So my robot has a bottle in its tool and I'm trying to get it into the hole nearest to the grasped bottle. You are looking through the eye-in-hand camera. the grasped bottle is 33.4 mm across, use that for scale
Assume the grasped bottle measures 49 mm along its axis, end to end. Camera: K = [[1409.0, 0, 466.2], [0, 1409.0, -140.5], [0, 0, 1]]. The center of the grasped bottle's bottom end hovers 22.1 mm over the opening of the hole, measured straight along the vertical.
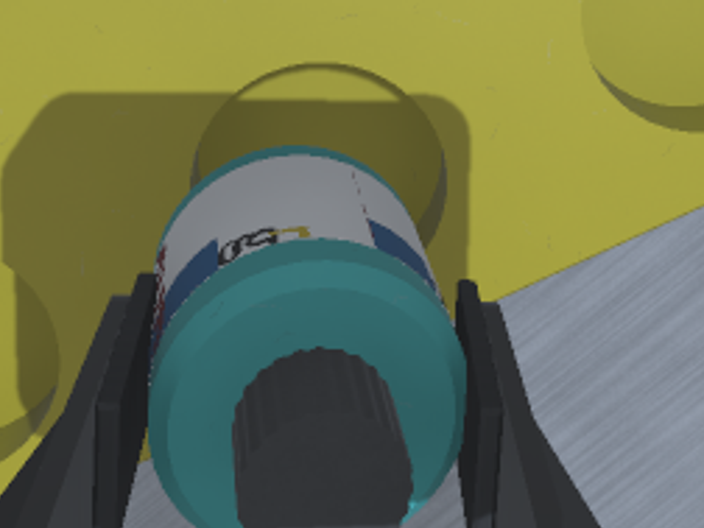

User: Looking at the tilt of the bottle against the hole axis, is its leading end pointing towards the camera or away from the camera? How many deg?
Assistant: 0°

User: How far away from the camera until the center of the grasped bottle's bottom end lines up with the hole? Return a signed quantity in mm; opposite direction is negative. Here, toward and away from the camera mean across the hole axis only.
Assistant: -2

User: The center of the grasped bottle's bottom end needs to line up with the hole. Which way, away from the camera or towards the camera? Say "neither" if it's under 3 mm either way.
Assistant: neither

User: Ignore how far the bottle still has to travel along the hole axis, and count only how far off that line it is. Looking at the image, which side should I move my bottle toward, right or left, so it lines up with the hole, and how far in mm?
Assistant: Right, 4 mm

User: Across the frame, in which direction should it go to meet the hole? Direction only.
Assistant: right

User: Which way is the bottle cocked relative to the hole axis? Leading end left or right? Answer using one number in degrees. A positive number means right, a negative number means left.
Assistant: -6

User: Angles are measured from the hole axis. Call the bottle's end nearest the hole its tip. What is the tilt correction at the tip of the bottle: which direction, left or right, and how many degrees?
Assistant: Right, 6°
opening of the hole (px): (319, 185)
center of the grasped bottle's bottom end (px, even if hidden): (287, 264)
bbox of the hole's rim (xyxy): [190, 62, 447, 305]
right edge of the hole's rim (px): (446, 190)
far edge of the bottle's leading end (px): (281, 372)
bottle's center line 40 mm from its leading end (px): (316, 438)
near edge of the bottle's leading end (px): (294, 155)
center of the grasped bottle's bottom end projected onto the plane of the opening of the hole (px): (293, 197)
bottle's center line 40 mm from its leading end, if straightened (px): (272, 438)
